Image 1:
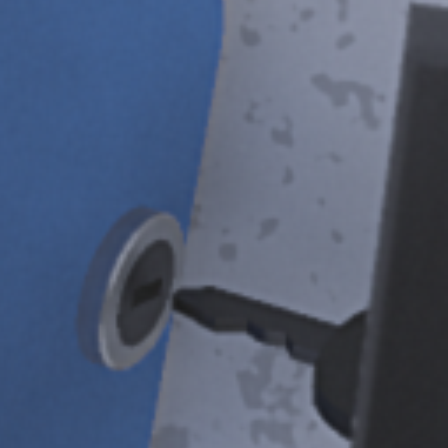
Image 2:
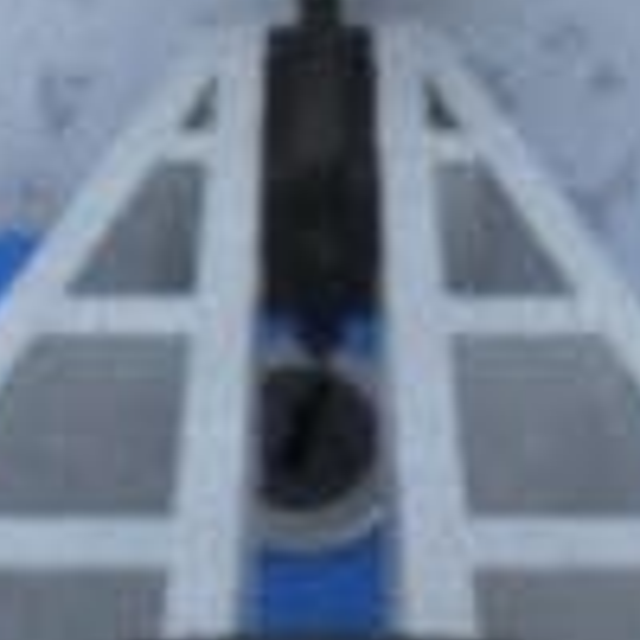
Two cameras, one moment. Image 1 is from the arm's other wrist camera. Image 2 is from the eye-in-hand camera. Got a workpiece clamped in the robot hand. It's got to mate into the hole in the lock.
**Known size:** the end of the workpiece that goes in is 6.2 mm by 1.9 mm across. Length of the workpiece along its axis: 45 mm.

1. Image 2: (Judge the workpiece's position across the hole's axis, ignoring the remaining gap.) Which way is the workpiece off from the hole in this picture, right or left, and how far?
Right, 2 mm
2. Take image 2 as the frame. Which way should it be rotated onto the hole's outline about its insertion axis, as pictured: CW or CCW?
CW
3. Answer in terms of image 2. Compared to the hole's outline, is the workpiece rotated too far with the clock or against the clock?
against
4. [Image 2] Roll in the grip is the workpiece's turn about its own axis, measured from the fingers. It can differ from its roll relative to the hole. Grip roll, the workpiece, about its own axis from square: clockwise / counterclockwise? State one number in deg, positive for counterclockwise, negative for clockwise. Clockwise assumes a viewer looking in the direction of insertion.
0
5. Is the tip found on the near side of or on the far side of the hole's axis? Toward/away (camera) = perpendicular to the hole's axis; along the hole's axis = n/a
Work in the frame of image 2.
Far side
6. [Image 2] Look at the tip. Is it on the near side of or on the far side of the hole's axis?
Far side
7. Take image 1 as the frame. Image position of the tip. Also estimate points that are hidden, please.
(175, 298)
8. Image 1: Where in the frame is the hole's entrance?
(146, 292)
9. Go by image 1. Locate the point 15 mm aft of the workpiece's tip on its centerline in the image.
(298, 336)
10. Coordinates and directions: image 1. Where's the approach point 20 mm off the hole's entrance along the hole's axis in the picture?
(314, 345)
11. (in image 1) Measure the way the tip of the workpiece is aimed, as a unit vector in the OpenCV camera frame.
[-0.94, -0.25, 0.24]
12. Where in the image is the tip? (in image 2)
(320, 386)
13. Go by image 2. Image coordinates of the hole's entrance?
(298, 436)
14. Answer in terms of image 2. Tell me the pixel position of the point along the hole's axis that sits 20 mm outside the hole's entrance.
(296, 288)
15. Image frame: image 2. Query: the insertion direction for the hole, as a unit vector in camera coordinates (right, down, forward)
[0.00, 0.73, 0.68]
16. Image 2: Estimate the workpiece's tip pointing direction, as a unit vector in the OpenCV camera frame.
[0.00, 0.73, 0.69]
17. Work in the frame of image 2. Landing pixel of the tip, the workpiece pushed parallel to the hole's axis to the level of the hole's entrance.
(320, 399)
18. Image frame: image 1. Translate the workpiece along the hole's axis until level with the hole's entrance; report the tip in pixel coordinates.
(160, 293)
